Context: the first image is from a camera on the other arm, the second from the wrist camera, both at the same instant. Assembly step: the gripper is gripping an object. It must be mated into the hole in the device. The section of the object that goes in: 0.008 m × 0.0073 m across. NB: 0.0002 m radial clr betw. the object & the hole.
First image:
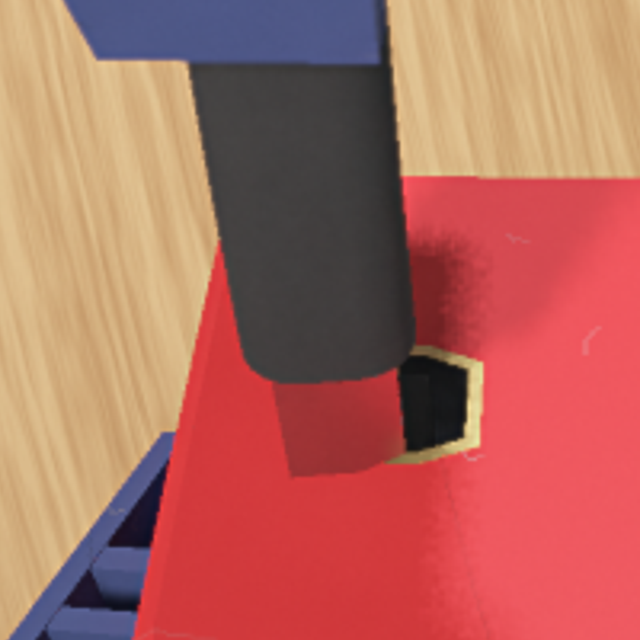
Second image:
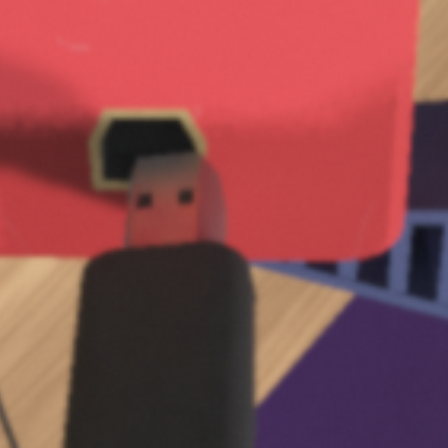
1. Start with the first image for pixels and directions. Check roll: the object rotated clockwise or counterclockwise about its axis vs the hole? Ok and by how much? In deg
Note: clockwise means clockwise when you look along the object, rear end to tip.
8° counterclockwise
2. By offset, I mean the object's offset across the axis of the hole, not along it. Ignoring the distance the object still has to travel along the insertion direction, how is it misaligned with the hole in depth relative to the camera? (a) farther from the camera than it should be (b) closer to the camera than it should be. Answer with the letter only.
b
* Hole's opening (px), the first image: (408, 402)
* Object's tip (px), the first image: (346, 426)
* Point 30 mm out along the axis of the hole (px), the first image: (372, 36)
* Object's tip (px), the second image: (175, 183)
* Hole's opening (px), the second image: (148, 149)
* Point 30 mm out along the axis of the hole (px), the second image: (125, 424)
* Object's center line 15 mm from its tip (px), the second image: (168, 310)
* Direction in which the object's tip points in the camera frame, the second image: [0.02, -0.62, 0.79]
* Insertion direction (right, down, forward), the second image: [0.02, -0.62, 0.79]
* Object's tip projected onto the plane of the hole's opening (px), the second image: (176, 181)
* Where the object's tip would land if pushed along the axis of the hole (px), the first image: (346, 428)
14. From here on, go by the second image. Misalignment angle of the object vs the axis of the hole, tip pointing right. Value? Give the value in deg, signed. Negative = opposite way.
0
